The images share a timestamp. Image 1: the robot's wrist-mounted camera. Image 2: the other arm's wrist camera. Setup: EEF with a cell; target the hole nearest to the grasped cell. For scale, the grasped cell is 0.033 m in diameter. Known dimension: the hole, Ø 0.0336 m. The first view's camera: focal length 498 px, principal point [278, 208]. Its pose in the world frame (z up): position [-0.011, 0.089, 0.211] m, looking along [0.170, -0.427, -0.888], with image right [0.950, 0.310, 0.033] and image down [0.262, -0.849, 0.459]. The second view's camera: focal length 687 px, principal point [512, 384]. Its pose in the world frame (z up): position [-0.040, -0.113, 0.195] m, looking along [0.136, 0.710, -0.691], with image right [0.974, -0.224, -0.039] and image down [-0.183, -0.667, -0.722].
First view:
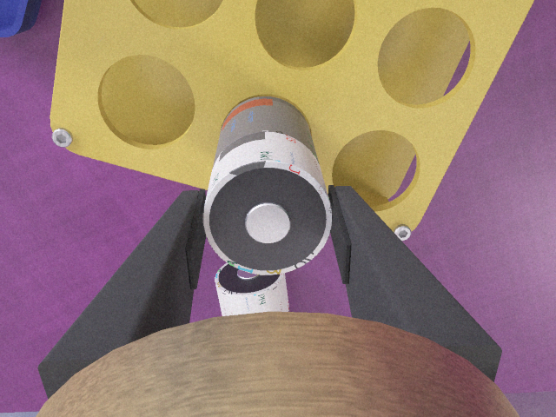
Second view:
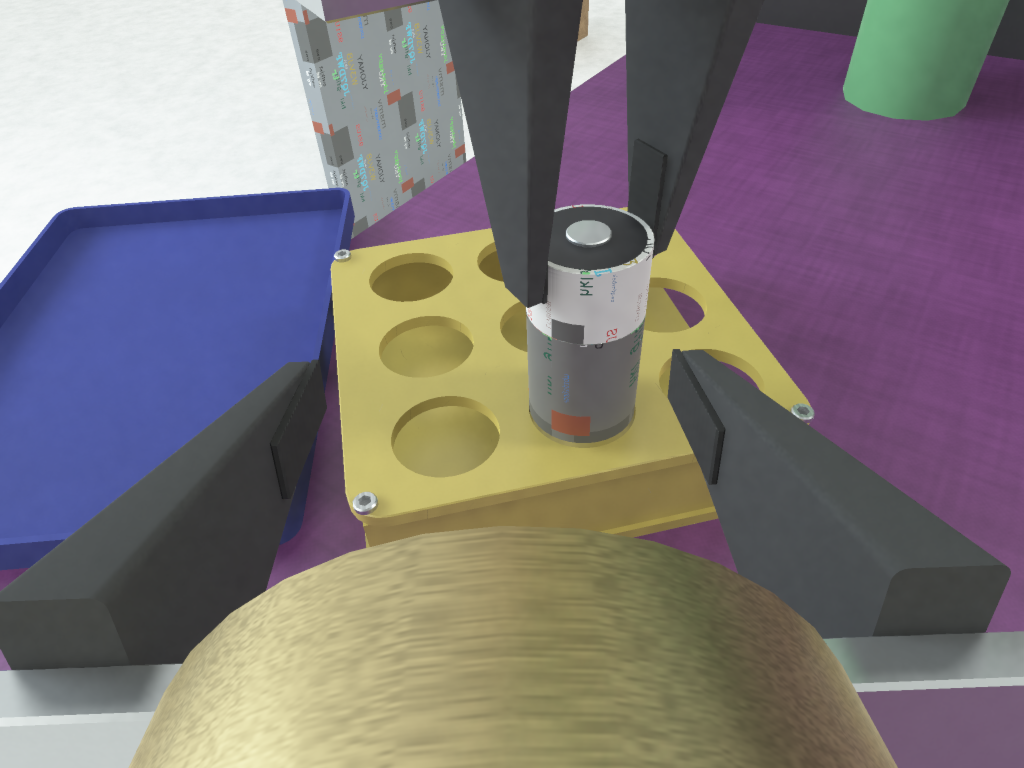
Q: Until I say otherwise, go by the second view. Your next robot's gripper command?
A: It's lined up and straight, so guide it straight in.
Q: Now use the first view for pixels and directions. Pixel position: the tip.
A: [265, 141]
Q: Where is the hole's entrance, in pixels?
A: [266, 139]
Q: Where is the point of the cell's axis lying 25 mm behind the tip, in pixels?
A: [266, 167]
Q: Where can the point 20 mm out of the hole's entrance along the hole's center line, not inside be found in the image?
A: [266, 160]
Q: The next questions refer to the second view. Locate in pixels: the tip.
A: [581, 404]
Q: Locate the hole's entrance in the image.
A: [582, 407]
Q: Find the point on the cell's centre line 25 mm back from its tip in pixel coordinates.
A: [584, 344]
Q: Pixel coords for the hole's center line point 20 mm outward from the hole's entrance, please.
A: [584, 360]
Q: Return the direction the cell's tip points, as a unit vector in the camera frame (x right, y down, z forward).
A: [0.04, 0.72, 0.69]
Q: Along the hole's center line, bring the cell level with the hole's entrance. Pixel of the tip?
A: [581, 407]
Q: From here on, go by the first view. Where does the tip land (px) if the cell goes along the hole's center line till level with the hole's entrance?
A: [265, 139]
